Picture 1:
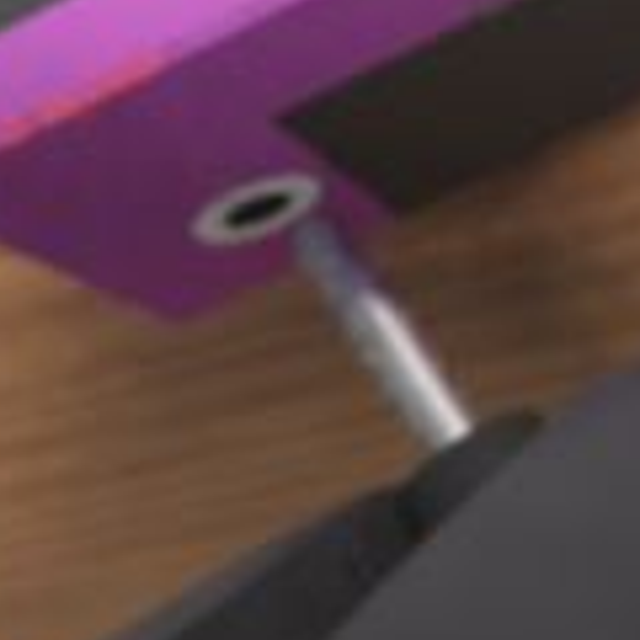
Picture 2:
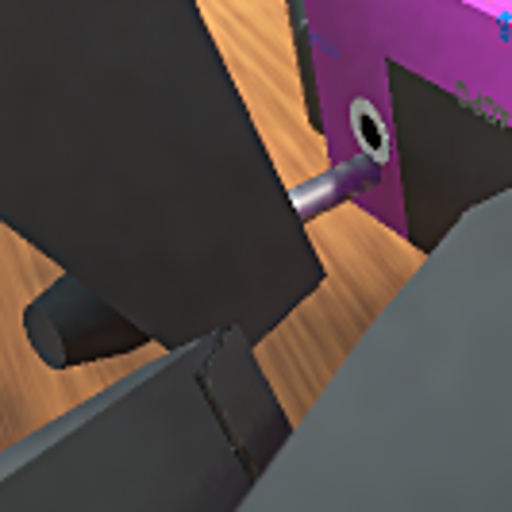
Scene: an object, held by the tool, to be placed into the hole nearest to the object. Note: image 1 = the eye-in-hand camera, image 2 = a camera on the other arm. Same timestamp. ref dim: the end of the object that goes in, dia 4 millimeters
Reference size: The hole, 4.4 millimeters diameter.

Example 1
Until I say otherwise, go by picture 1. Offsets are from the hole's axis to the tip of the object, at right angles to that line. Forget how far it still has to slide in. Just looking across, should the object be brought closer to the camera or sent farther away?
closer
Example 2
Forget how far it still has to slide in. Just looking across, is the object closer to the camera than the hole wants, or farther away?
farther away
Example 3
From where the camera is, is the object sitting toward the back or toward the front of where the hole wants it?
back
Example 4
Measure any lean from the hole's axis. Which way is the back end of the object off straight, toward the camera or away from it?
Toward the camera, by 6°.
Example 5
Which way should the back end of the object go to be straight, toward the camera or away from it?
Away from the camera, by 6°.
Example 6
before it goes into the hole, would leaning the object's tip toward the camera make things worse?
no
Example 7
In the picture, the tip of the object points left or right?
left
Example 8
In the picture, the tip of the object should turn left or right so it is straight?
right
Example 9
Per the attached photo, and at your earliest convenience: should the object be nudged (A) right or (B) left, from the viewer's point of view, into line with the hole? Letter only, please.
B
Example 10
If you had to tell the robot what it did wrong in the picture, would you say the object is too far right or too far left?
I'd say it's too far right.
